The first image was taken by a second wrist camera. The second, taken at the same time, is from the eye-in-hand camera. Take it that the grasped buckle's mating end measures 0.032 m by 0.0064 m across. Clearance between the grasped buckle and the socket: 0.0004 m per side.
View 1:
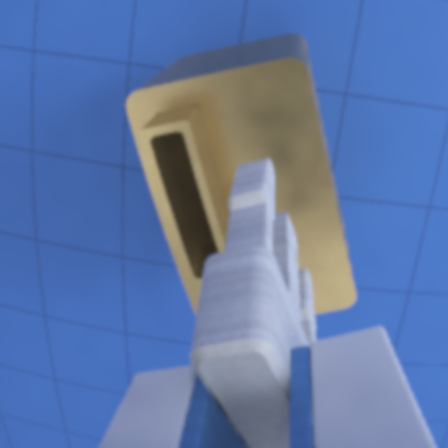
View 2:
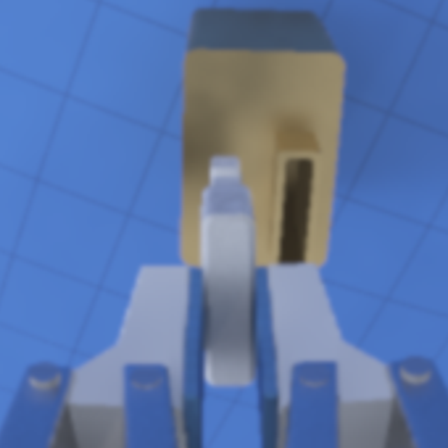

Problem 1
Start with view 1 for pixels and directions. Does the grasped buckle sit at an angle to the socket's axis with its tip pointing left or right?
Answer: Left

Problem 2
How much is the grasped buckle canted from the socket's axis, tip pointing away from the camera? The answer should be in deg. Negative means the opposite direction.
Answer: -7

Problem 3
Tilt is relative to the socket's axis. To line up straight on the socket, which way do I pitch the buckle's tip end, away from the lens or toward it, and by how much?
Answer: Away from the lens, 7°

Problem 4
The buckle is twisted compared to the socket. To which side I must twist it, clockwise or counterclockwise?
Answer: Clockwise

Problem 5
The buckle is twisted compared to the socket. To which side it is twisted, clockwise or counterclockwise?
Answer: Counterclockwise

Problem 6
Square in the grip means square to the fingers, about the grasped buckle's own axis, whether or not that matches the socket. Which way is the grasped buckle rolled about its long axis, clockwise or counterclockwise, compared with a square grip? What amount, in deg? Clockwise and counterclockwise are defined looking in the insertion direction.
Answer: 0 degrees

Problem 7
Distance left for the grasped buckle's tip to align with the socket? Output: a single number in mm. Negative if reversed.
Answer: 17.5

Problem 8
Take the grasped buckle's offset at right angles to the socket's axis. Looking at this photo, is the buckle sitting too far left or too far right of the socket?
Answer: It's sitting too far right.
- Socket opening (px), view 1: (187, 209)
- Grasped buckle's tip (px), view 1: (275, 226)
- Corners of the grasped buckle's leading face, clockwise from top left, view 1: (235, 166), (269, 157), (311, 279), (281, 286)
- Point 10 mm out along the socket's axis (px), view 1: (178, 231)
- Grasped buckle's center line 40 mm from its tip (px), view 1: (277, 393)
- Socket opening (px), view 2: (295, 217)
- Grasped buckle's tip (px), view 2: (226, 214)
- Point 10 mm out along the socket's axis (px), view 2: (299, 236)
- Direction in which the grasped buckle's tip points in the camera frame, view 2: [-0.02, -0.12, 0.99]
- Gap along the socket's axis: 6.7 mm
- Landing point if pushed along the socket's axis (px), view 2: (226, 201)
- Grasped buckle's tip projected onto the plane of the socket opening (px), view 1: (276, 212)
